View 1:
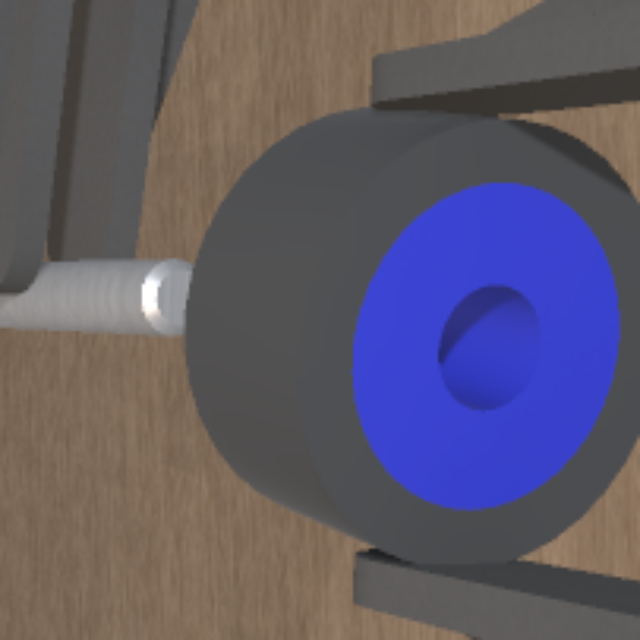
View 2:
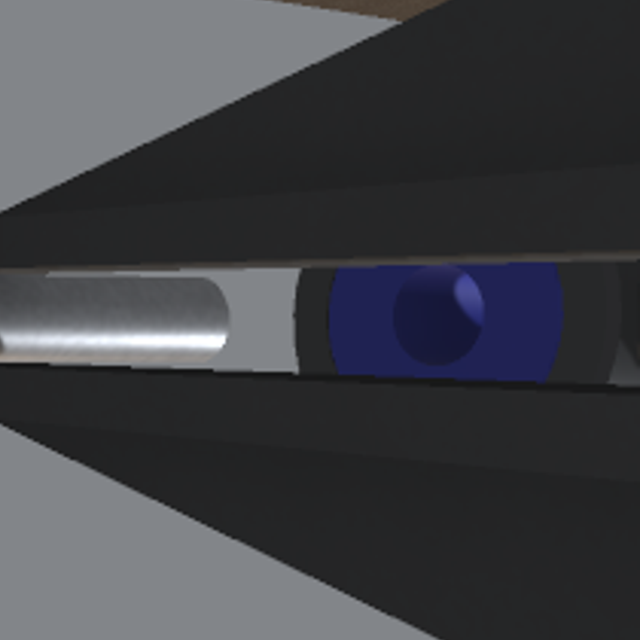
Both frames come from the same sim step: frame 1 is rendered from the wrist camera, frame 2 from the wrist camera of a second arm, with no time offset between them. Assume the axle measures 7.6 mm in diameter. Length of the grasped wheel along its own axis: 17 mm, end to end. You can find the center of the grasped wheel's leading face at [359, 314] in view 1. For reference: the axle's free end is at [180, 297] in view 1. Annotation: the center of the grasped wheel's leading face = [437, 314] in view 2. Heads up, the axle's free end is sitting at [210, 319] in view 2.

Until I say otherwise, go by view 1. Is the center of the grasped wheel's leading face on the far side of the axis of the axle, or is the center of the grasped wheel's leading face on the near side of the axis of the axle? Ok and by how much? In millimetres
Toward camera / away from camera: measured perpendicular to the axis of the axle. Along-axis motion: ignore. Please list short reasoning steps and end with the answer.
View 1: leading end at [359, 314], axle at [180, 297]
View 2: leading end at [437, 314], axle at [210, 319]
Let g be the gap along the axis, d the offset away from view 1's camera, and s the offset downward in view 1
s ≈ 1.2 mm
In view 1 it looks 15.3 mm out along the axis: 0.54 g + 0.84 d = 15.3
In view 2 it looks 20.5 mm out along the axis: 0.78 g + 0.01 d - 0.63 s = 20.5
Solving: g = 27.2 mm, d = 0.7 mm
Answer: far side, 0.7 mm

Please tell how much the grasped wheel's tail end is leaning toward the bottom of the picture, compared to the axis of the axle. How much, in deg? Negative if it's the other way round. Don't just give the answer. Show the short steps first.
Leading end at [359, 314]
10 mm back along its center line: [431, 332]
If it were straight, that would be at [437, 316]
The difference has a component of 16.8 px toward the bottom of the picture
At about 12.39 px/mm, that's 16.8 / 12.39 = 1.4 mm
Its tail end leans asin(1.4 / 10) = 8° that way, so its leading end points toward the top of the picture
Answer: 8

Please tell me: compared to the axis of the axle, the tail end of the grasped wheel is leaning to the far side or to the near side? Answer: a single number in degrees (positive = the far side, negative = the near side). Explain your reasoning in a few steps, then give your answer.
Leading end at [359, 314]
10 mm back along its center line: [431, 332]
If it were straight, that would be at [437, 316]
The difference has a component of 4.7 px to the near side
At about 9.66 px/mm, that's 4.7 / 9.66 = 0.5 mm
Its tail end leans asin(0.5 / 10) = 3° that way, so its leading end points to the far side
Answer: -3

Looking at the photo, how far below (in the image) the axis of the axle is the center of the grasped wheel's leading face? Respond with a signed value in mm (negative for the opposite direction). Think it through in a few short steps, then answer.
Leading end at [359, 314], axle at [180, 297]
Gap along the axis ≈ 27.2 mm
Pushed straight on, it lands at [185, 309]
Its miss has a component of 11.9 px toward the bottom of the picture
Scale that way ≈ 10.21 px/mm
Offset = 11.9 / 10.21 = 1.2 mm
Answer: 1.2

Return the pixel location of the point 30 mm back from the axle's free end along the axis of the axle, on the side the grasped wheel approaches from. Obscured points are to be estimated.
[375, 300]

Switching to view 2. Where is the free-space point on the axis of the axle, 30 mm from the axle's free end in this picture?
[469, 321]

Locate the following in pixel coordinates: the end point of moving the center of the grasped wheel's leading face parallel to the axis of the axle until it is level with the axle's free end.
[201, 312]

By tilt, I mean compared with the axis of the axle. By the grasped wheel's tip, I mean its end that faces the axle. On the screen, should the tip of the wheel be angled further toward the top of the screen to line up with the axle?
No

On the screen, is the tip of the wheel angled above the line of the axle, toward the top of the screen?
Yes

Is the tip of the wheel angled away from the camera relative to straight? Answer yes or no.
no

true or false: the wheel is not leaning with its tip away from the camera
true
